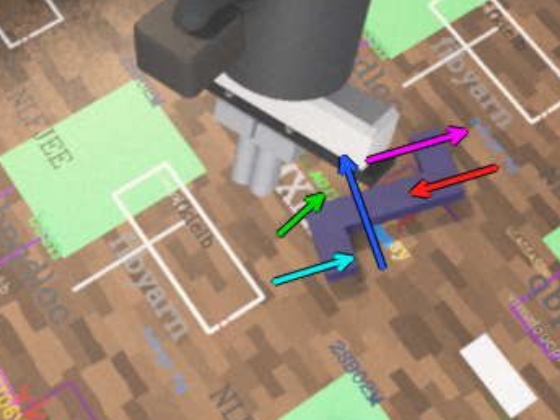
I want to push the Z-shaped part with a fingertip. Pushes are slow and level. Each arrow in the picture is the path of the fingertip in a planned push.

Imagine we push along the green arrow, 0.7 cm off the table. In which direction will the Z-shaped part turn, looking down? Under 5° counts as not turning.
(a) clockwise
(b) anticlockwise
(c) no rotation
a
